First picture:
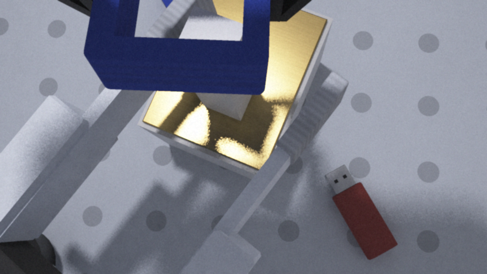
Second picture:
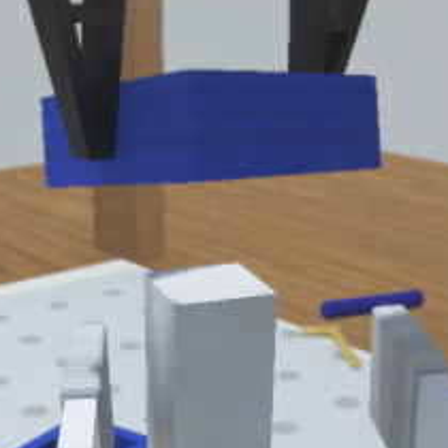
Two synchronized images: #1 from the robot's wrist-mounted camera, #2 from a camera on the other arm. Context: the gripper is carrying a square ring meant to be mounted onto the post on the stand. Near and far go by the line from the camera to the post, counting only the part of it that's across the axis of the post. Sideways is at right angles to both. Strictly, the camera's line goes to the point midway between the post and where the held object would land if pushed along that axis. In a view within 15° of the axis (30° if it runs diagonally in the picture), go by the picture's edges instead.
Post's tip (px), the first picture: (208, 40)
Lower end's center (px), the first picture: (190, 23)
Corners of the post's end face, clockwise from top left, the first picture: (194, 5), (246, 25), (223, 77), (170, 56)
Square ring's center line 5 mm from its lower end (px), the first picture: (188, 11)
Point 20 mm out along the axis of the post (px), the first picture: (196, 10)
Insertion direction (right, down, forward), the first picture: [0.07, 0.16, 0.98]
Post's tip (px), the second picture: (208, 282)
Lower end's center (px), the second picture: (211, 177)
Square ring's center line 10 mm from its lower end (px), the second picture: (207, 113)
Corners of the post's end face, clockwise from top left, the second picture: (144, 272), (238, 263), (276, 293), (174, 305)
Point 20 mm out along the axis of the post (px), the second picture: (209, 161)
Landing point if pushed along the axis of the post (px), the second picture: (210, 289)
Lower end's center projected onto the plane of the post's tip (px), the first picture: (202, 49)

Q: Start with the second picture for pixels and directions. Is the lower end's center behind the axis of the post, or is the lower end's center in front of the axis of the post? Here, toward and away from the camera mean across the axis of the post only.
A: In front

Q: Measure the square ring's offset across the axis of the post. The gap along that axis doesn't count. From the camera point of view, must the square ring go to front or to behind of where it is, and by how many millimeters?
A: To behind, 3.1 mm

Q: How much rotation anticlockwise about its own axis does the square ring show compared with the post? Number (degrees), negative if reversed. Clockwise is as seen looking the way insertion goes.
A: +21

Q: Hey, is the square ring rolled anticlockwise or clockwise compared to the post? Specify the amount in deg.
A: 21° anticlockwise

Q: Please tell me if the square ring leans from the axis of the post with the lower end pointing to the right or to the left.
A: Right

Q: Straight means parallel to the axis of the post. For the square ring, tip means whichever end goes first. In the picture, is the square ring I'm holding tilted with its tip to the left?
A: No

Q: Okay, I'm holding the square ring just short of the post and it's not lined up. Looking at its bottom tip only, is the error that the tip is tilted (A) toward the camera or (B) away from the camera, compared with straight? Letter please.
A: A

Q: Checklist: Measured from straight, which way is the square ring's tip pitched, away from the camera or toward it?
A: The tip is pitched 11° toward the camera.

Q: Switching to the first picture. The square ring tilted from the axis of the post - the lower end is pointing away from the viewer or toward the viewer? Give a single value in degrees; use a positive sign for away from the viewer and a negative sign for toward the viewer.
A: -8
